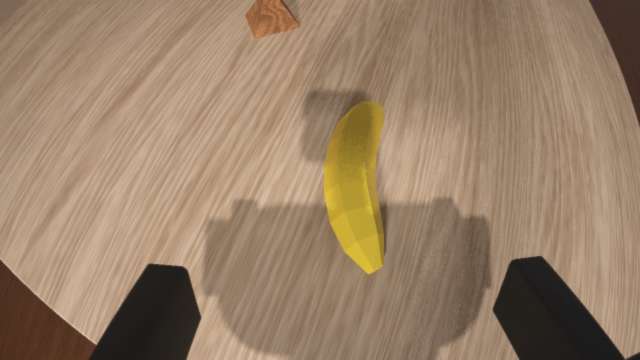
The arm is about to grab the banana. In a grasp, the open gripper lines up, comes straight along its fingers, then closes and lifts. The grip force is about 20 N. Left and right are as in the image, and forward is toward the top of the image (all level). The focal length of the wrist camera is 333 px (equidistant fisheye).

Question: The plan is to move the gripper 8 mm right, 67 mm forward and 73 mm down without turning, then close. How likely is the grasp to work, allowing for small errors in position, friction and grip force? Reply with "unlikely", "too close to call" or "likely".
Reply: likely
